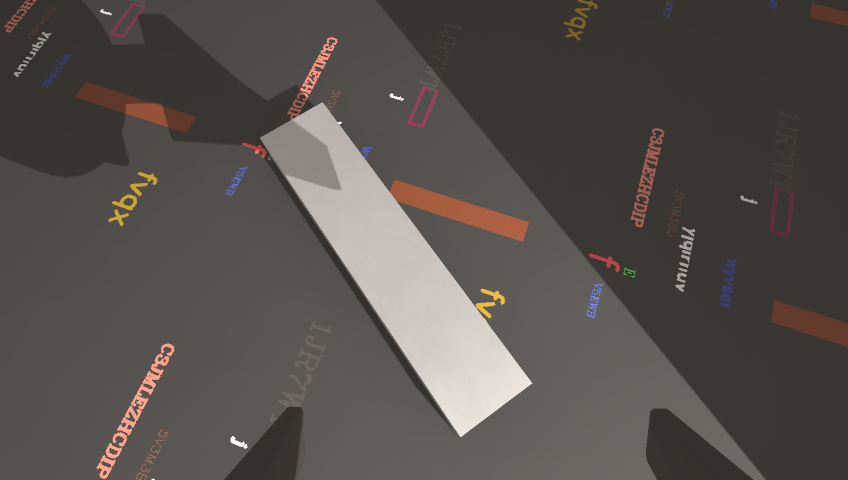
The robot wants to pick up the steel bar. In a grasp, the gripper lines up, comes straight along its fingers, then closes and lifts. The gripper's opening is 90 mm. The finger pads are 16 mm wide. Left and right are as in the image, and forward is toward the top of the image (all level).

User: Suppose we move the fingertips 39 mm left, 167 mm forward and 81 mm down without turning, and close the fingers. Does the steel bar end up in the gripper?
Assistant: No
